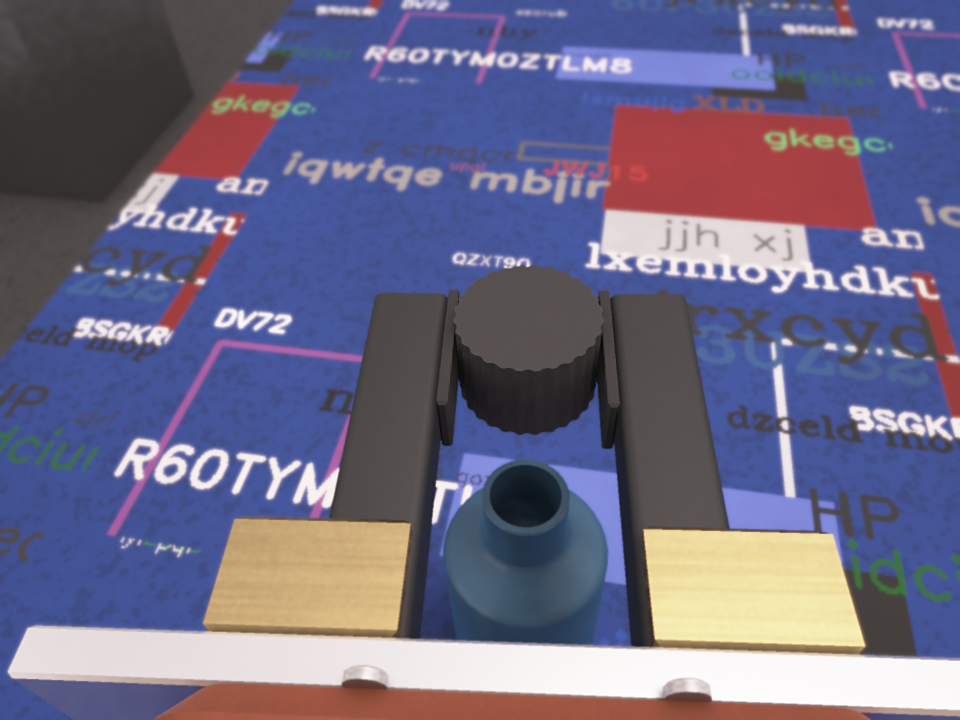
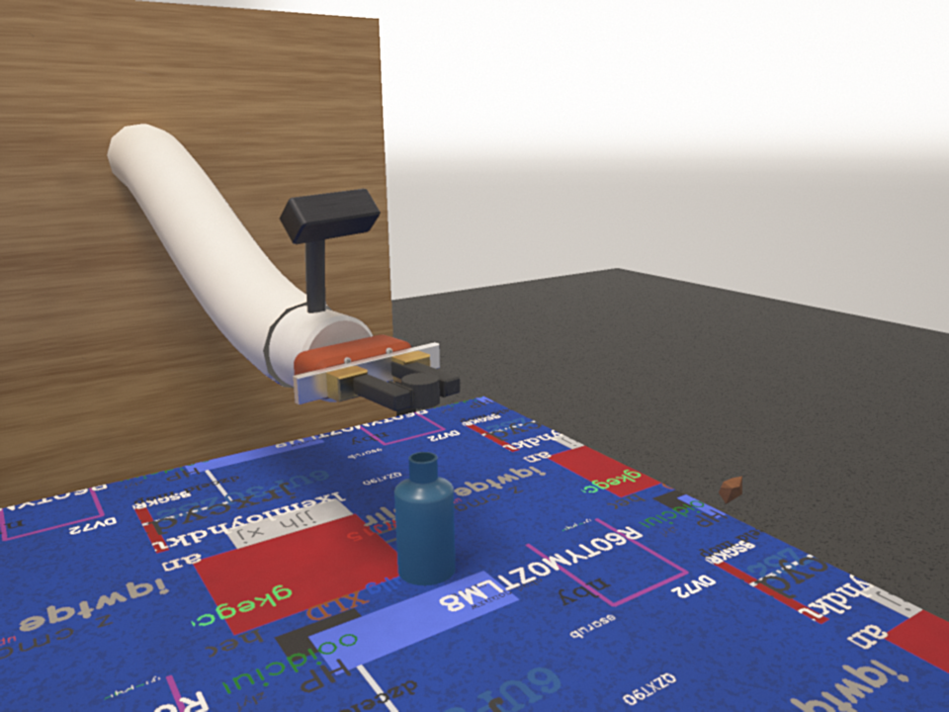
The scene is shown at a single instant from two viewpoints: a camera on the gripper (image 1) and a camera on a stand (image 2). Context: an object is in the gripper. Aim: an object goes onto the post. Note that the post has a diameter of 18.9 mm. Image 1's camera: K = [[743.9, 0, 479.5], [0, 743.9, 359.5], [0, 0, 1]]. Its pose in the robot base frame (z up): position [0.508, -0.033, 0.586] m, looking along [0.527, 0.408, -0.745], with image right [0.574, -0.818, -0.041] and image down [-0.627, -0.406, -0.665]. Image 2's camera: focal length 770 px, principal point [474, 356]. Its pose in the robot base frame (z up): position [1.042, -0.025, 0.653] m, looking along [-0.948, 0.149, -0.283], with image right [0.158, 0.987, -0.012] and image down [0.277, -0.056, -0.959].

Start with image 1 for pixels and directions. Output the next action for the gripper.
It's lined up and straight, so guide it straight on.
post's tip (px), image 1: [525, 495]
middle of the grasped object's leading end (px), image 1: [527, 379]
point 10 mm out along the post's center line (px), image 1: [525, 469]
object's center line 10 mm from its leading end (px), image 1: [527, 341]
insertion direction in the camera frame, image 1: [0.04, 0.67, 0.75]
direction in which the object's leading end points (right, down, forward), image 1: [0.04, 0.67, 0.75]
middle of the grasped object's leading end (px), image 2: [421, 402]
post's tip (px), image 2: [423, 457]
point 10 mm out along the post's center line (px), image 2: [422, 443]
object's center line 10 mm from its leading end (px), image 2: [420, 387]
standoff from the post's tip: 38 mm
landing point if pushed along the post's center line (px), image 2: [423, 457]
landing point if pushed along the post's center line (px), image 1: [526, 494]
